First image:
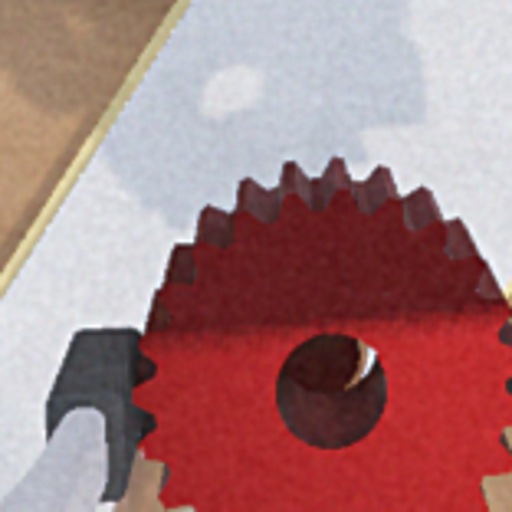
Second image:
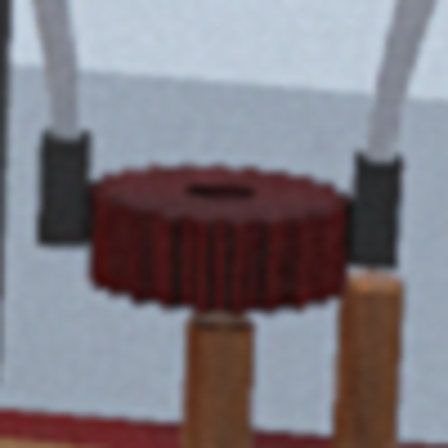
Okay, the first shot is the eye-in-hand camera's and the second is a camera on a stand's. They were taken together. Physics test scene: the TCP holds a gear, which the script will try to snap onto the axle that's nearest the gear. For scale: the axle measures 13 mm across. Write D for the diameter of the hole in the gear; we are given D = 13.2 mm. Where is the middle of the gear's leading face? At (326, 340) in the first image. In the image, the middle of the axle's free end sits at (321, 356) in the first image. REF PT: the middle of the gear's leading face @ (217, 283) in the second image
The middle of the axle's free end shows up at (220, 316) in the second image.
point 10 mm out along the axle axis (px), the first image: (323, 387)
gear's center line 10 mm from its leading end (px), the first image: (329, 369)
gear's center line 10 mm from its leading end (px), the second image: (219, 228)
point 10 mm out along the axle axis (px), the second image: (222, 261)
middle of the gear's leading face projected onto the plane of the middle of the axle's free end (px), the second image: (216, 322)
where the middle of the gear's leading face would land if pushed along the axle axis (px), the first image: (324, 319)
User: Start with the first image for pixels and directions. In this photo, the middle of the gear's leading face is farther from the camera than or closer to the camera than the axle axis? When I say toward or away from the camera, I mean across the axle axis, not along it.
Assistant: closer
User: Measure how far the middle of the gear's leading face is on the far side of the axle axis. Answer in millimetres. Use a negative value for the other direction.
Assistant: -5
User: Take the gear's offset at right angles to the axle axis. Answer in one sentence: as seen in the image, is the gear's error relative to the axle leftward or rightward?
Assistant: Its error is rightward.
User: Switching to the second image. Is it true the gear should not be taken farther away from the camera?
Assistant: No
